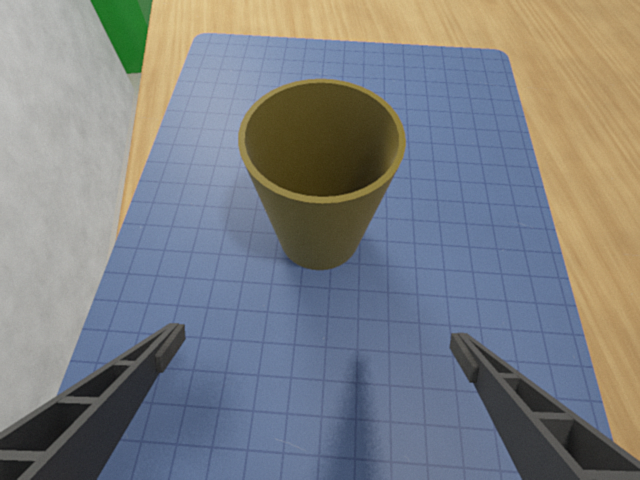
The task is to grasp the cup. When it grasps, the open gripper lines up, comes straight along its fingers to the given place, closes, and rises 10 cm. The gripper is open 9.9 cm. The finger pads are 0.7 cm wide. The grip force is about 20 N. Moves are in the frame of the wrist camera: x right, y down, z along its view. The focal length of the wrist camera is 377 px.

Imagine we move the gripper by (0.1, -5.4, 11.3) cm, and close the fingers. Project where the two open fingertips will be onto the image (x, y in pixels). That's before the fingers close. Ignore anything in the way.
(246, 210) and (392, 215)

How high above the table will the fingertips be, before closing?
3.4 cm

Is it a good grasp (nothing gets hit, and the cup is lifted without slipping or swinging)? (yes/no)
yes
